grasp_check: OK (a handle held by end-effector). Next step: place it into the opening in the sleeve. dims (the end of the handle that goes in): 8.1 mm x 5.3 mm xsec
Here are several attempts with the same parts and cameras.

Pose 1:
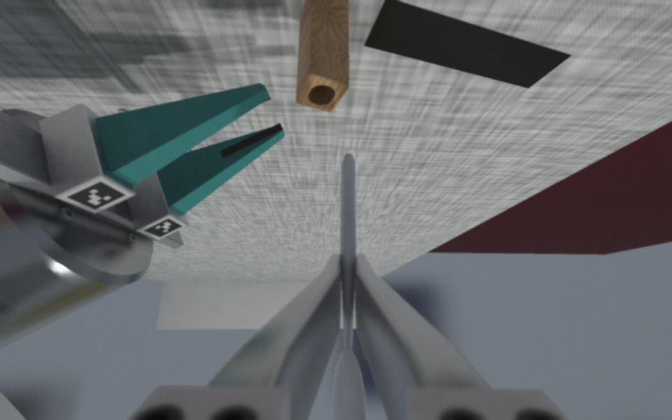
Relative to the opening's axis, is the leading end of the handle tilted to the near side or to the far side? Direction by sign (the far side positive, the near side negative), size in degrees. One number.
0

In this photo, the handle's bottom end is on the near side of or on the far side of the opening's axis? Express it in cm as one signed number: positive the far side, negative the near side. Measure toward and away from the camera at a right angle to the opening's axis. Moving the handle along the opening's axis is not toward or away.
+0.9

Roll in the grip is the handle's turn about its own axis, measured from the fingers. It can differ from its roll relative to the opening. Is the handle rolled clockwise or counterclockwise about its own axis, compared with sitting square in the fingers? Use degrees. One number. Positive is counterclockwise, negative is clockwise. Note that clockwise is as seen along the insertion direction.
-23
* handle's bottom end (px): (348,155)
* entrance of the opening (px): (321,95)

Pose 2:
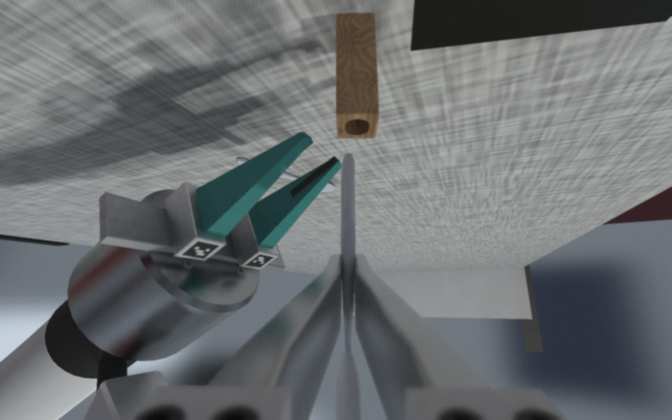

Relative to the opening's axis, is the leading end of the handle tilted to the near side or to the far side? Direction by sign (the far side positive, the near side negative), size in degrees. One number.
+3

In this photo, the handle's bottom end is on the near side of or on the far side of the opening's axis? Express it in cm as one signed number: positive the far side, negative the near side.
+0.3

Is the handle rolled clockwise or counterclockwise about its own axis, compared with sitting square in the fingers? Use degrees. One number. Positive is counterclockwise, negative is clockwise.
-16
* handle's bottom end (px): (348,155)
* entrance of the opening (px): (357,127)

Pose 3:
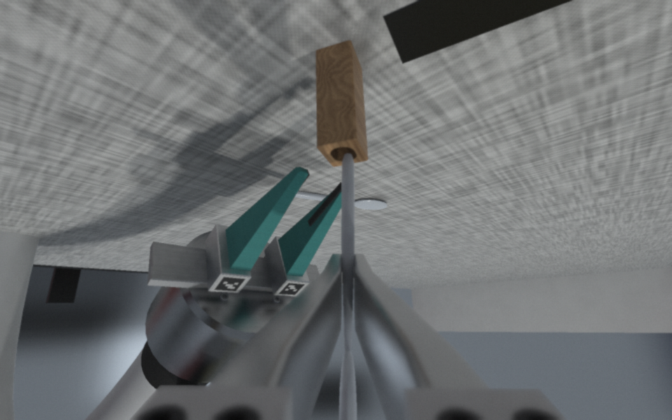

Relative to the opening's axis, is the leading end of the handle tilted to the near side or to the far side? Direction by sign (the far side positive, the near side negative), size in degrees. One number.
0

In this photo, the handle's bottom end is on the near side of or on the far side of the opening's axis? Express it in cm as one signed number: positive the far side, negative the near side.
0.0

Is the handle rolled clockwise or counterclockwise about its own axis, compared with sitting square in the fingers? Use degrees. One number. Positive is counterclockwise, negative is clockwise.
0
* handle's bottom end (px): (348,156)
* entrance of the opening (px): (343,154)

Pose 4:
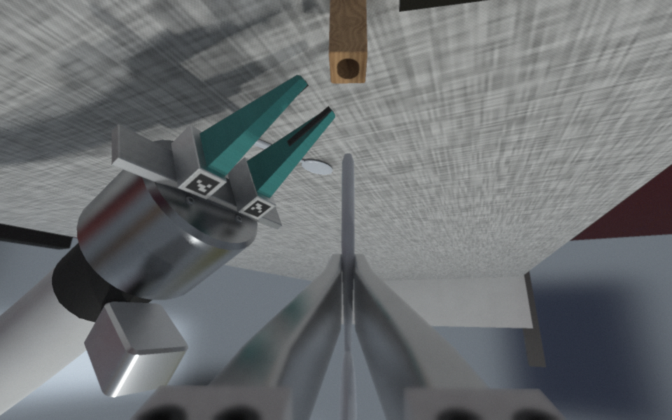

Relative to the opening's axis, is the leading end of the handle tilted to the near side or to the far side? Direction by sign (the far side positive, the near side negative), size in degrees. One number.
0

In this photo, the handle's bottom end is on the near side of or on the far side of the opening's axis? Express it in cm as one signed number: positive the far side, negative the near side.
0.0

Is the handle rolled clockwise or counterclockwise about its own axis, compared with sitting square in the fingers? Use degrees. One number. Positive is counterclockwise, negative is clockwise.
0
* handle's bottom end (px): (348,155)
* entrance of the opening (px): (348,69)

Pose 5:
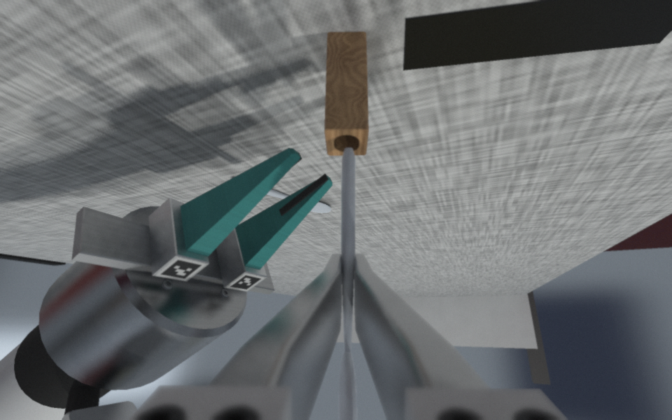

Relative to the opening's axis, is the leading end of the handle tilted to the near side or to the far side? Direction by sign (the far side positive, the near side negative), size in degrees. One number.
-11

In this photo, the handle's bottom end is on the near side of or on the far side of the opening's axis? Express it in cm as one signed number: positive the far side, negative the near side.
-0.4

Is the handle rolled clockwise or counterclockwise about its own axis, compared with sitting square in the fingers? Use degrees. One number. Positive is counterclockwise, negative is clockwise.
-7
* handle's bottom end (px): (348,149)
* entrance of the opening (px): (346,143)

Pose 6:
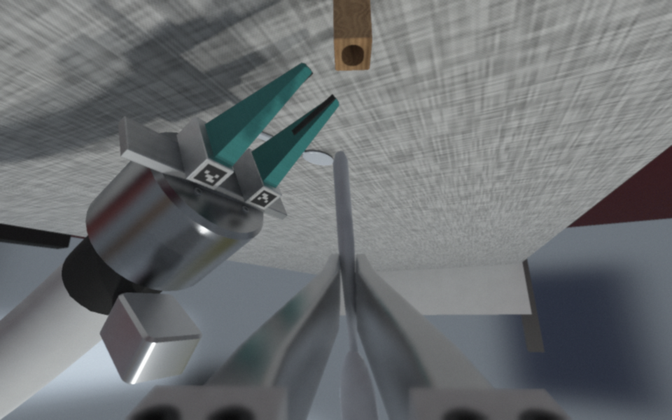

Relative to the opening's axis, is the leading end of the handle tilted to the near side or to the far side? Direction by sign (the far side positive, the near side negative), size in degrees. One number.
-3

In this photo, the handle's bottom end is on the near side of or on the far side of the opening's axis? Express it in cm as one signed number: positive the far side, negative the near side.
-0.3

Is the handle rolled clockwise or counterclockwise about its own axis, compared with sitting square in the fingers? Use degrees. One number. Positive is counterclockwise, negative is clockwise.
-26
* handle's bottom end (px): (339,153)
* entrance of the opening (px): (352,55)

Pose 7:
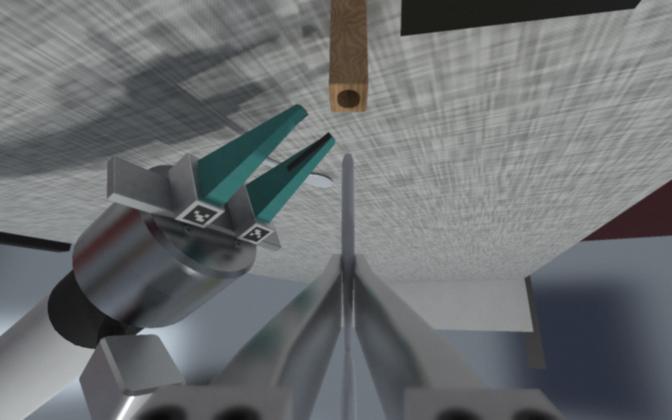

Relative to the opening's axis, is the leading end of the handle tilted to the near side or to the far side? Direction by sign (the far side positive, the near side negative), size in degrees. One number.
0

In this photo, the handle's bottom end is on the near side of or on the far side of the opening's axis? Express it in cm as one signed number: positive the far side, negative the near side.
-0.2

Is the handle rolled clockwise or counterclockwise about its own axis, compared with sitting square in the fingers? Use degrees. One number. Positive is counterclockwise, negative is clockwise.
0
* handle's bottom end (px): (348,155)
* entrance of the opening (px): (348,99)

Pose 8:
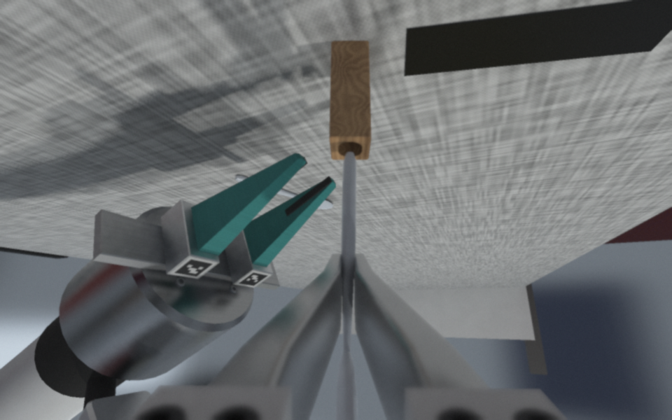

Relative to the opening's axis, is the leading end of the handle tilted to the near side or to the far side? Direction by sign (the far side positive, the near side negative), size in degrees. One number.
-2

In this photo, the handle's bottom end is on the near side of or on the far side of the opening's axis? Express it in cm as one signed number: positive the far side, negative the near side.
-0.4

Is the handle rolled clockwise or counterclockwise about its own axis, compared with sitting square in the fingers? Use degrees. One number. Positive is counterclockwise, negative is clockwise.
-10
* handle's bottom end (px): (349,154)
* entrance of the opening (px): (350,149)
